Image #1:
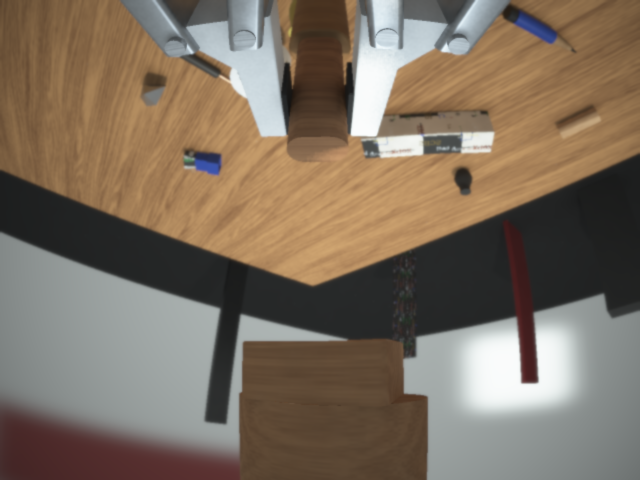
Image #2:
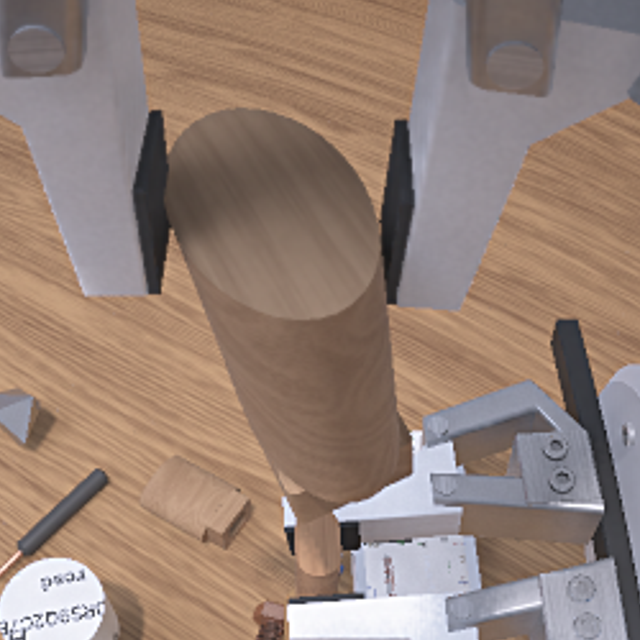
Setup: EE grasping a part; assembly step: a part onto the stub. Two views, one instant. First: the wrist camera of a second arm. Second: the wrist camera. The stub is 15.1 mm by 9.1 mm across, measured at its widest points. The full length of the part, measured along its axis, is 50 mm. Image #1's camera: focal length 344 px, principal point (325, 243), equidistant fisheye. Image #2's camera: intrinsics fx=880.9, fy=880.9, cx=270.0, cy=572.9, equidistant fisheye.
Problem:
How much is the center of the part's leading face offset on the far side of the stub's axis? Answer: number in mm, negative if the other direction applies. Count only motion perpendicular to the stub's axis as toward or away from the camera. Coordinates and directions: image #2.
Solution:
-2
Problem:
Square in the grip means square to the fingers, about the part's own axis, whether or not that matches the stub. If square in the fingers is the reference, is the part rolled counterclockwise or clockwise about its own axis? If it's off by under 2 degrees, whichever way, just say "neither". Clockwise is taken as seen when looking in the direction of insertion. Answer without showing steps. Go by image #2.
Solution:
counterclockwise
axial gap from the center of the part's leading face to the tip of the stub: 46 mm
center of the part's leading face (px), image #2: (324, 434)
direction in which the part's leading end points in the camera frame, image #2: [0.17, 0.35, 0.92]
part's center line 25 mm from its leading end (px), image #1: (327, 475)
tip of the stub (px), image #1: (317, 149)
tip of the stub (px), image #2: (318, 541)
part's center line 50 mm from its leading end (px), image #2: (265, 202)
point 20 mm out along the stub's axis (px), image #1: (316, 220)
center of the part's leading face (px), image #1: (327, 343)
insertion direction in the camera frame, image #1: [0.00, -0.89, 0.46]
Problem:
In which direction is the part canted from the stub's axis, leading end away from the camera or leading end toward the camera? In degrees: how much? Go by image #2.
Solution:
away, 1 degree
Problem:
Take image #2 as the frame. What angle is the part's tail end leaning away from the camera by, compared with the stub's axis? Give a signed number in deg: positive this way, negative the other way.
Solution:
-1
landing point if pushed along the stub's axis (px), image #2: (318, 551)
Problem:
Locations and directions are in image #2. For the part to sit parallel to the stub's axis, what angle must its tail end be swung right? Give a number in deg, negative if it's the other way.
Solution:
+8
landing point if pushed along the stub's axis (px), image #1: (327, 150)
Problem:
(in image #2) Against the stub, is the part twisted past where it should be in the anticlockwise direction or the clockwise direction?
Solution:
anticlockwise
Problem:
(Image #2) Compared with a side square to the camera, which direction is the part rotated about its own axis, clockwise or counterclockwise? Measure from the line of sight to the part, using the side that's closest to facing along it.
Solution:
counterclockwise
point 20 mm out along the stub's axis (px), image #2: (320, 496)
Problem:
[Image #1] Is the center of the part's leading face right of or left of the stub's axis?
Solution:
right
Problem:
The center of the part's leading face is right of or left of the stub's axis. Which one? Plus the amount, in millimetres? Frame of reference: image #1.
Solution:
right, 2 mm
